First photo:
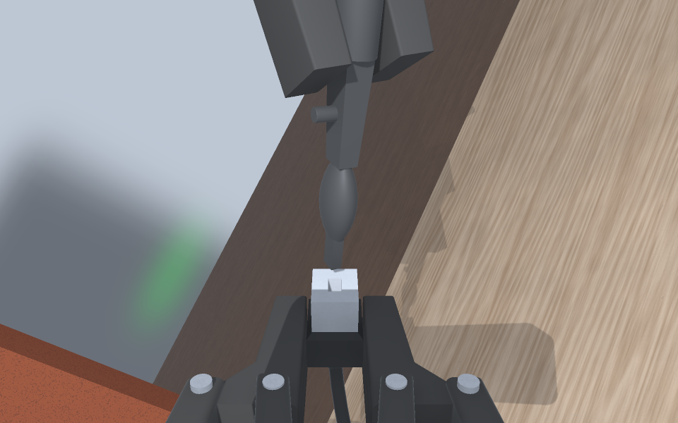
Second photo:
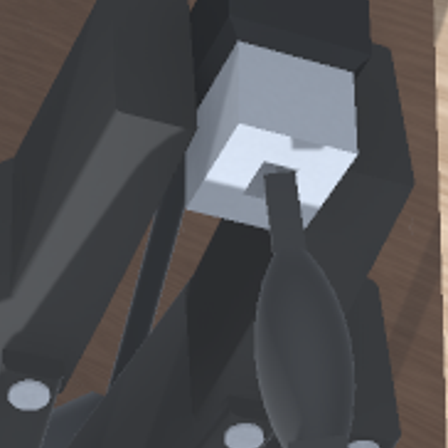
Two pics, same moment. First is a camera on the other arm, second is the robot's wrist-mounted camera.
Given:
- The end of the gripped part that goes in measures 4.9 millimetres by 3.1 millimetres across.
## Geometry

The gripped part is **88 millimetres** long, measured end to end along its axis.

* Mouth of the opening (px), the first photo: (334, 284)
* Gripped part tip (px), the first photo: (332, 264)
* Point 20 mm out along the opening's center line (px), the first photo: (334, 222)
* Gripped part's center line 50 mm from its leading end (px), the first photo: (348, 85)
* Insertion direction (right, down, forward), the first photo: [0.00, 0.85, 0.52]
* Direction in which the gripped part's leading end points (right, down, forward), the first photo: [-0.08, 0.87, 0.48]
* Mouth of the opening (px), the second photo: (270, 182)
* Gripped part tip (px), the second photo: (280, 187)
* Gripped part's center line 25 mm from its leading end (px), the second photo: (310, 406)
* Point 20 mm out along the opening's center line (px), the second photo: (274, 351)
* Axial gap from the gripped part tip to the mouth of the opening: 4 mm
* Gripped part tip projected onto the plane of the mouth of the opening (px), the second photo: (279, 156)
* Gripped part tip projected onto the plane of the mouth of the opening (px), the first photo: (332, 275)
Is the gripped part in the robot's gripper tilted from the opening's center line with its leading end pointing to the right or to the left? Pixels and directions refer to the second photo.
Left
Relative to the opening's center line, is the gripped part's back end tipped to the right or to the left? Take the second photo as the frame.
Right
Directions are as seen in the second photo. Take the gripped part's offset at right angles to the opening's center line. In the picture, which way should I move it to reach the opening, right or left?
left
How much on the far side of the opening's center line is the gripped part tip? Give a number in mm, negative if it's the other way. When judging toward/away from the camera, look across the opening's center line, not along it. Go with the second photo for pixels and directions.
-4
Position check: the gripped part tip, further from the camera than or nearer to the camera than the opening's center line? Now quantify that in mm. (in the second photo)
Nearer, 4 mm
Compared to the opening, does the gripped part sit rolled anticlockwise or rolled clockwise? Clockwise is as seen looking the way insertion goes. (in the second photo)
Anticlockwise
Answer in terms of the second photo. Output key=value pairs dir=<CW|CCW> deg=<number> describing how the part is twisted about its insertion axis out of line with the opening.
dir=CCW deg=26
